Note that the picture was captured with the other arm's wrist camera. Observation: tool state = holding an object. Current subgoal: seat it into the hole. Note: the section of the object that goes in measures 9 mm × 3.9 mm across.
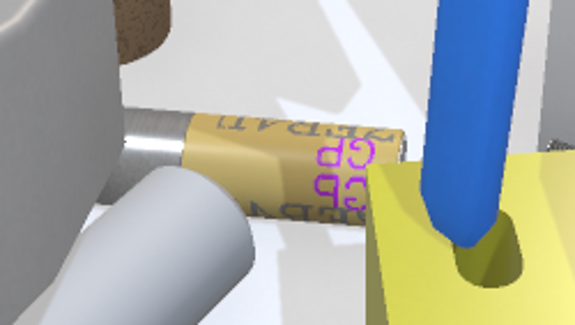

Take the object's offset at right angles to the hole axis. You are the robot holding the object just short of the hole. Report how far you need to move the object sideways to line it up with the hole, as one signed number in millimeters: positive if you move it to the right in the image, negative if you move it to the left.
+3.2 mm
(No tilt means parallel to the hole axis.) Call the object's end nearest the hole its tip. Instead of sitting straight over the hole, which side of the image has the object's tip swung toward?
Left
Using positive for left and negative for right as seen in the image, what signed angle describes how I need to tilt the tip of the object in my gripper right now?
-3°
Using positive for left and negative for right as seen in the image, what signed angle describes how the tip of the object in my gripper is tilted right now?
3°
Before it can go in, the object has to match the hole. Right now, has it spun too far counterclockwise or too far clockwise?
counterclockwise
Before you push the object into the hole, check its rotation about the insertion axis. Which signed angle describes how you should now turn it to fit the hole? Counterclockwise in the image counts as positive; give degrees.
-39°
